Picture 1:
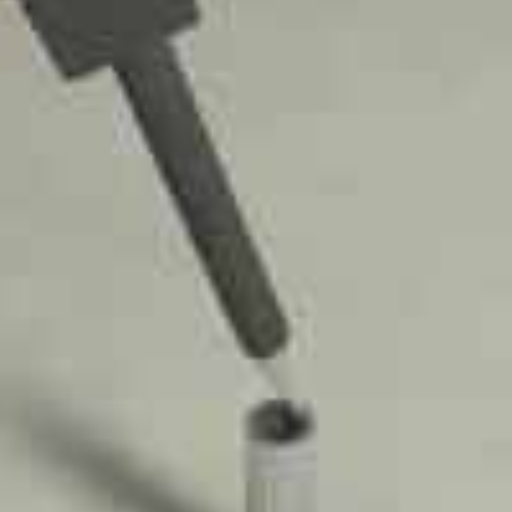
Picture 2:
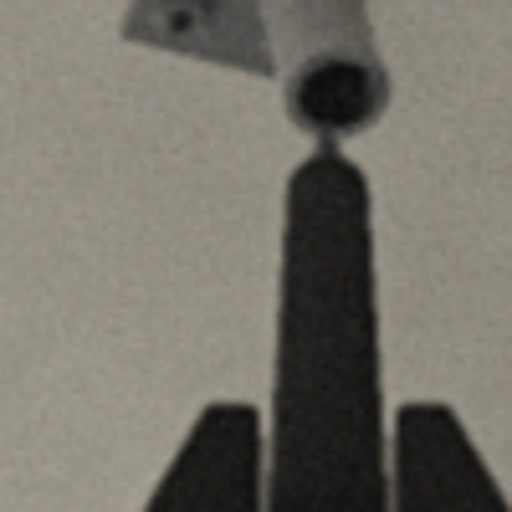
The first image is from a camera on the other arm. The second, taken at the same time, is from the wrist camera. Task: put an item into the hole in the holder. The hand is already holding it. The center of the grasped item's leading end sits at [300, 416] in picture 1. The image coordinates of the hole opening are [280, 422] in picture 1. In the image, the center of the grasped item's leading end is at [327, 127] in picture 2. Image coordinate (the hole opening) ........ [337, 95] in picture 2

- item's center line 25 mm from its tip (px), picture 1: [259, 326]
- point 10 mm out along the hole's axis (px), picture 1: [280, 374]
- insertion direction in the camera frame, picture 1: [-0.09, 0.74, 0.67]
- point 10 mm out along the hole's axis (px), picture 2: [354, 151]
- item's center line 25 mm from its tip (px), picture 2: [327, 203]
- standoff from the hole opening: 1.5 mm
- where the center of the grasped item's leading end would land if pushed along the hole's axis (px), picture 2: [325, 118]
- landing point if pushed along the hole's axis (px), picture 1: [299, 423]
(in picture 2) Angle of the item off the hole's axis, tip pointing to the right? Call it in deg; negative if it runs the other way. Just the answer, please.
4
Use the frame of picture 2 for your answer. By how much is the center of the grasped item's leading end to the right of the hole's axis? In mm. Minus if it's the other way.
-1.8
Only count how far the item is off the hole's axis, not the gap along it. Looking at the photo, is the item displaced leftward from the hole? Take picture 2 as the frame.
Yes
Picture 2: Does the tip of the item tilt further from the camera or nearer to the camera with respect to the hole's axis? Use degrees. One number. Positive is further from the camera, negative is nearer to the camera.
20
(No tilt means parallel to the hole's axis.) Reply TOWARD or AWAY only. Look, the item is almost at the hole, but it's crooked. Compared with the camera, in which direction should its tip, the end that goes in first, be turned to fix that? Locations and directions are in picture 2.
TOWARD
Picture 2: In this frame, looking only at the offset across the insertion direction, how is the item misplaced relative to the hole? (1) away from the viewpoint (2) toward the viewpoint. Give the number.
1
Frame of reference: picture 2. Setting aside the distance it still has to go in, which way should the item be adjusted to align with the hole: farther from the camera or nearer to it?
Nearer
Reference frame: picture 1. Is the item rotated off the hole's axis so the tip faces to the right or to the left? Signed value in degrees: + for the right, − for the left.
14
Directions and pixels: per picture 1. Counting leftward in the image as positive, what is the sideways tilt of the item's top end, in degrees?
14°
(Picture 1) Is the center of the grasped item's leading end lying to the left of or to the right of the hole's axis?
right
